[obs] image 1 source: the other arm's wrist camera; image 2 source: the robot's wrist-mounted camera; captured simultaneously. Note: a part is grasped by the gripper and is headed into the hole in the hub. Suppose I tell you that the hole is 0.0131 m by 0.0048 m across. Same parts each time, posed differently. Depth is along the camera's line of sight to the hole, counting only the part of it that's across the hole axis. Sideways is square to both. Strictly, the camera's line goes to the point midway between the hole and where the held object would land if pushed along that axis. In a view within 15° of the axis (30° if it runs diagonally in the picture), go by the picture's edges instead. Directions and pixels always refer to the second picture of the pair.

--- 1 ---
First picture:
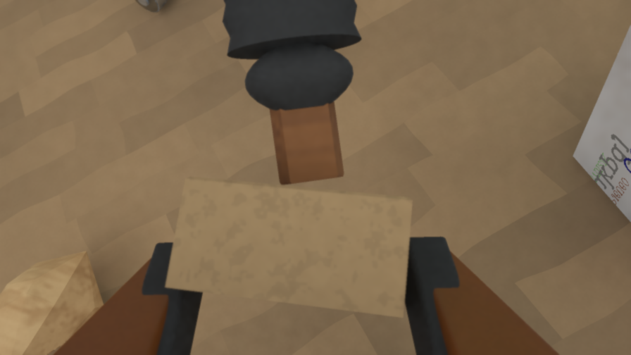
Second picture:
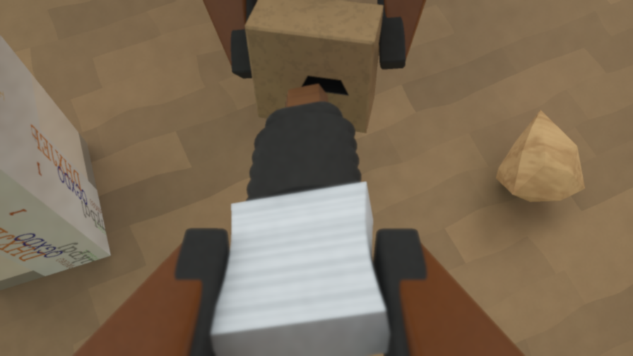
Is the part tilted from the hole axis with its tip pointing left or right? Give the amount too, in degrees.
Left, 9°
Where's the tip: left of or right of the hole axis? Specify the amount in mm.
Left, 4 mm
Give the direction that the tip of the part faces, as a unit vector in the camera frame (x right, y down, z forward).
[-0.01, -0.59, 0.81]

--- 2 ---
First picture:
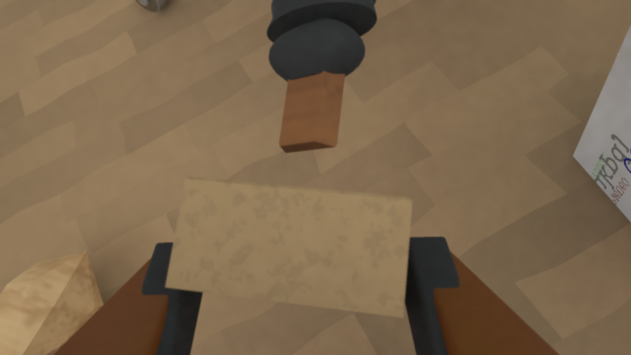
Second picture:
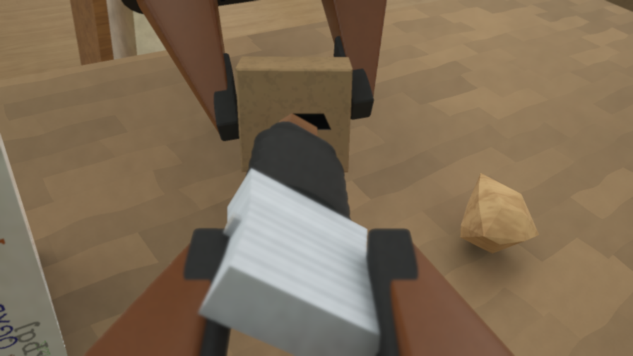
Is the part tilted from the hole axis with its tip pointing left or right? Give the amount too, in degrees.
0°
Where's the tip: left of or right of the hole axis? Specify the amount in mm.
Left, 2 mm
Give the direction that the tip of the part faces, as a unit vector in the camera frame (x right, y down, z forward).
[-0.02, -0.45, 0.89]

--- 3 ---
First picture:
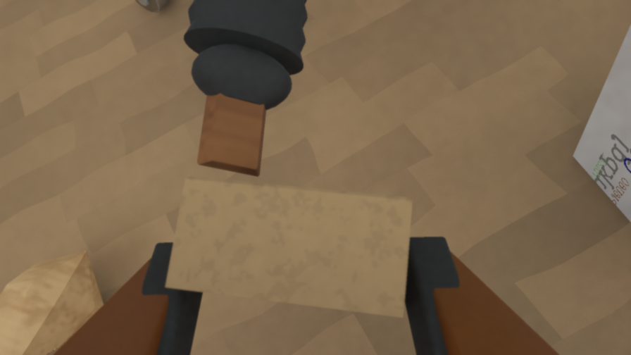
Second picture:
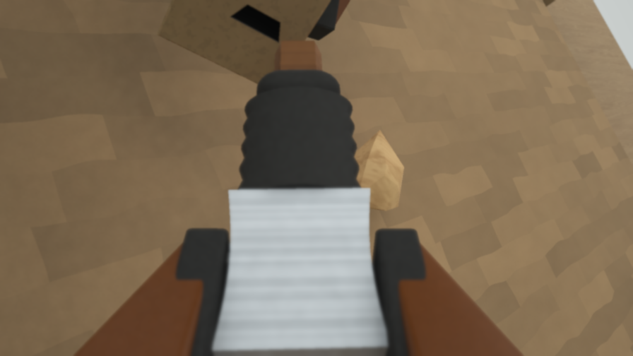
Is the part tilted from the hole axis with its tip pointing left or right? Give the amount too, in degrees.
Left, 1°
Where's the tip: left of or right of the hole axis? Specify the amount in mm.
Right, 10 mm
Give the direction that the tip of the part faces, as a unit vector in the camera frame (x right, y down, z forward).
[-0.03, -0.76, 0.65]

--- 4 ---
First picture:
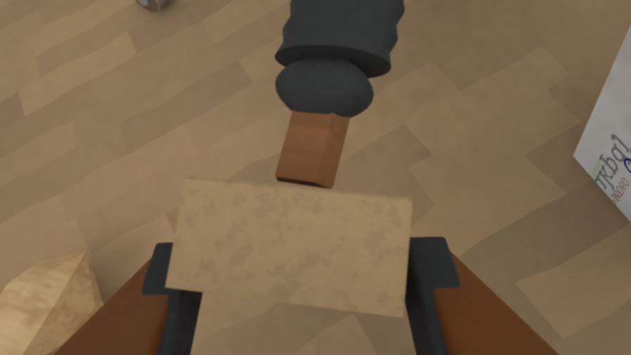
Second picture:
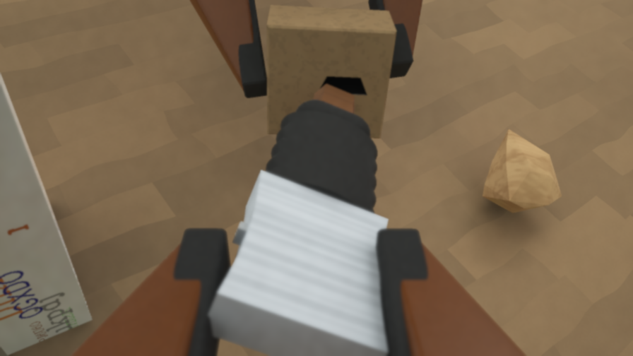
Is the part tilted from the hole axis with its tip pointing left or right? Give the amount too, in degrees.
Right, 7°
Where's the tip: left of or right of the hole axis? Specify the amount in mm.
Left, 2 mm
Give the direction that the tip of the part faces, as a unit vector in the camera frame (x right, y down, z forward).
[0.11, -0.58, 0.81]

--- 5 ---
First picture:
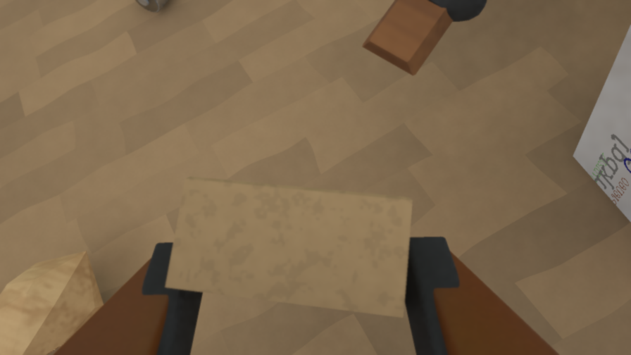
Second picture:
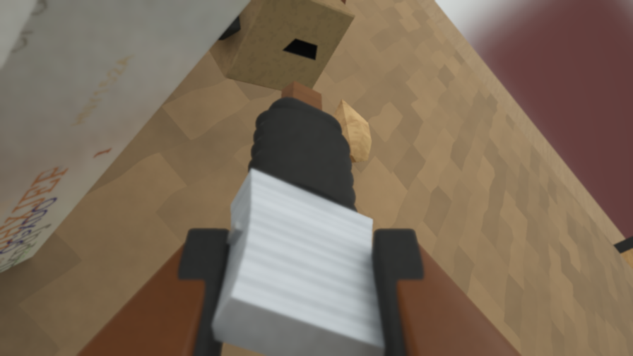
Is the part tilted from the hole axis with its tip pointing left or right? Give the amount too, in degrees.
Right, 15°
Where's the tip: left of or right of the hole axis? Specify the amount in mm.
Left, 7 mm
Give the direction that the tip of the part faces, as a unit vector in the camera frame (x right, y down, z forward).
[-0.01, -0.59, 0.81]
